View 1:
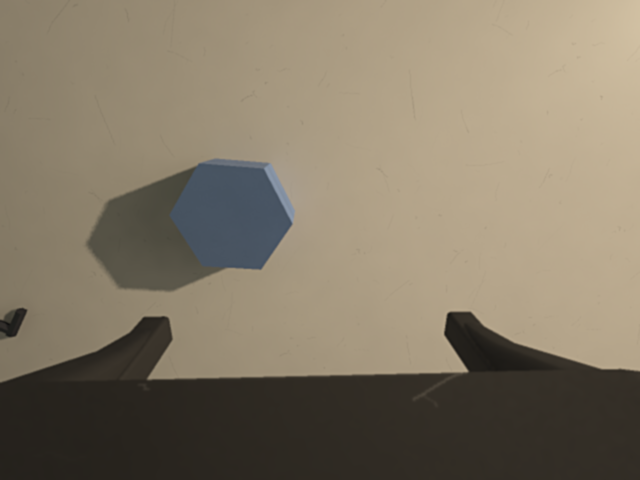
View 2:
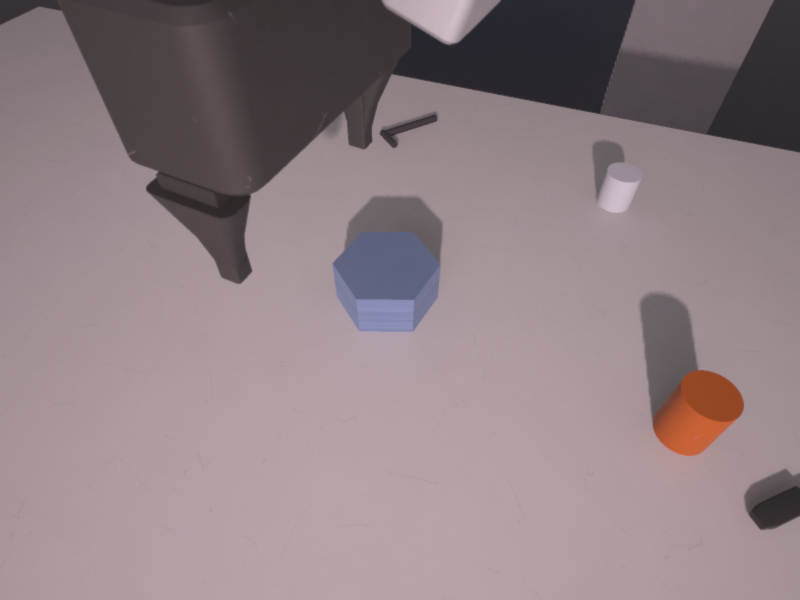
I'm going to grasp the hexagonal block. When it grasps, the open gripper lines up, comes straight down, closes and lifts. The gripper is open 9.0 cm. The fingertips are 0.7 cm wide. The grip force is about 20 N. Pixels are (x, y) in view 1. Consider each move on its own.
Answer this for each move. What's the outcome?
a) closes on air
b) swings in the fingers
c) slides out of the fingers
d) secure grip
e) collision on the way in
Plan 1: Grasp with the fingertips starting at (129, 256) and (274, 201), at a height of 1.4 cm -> e
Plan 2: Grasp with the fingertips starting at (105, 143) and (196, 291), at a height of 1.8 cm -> a
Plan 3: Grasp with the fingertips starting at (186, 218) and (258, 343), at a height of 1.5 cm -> e
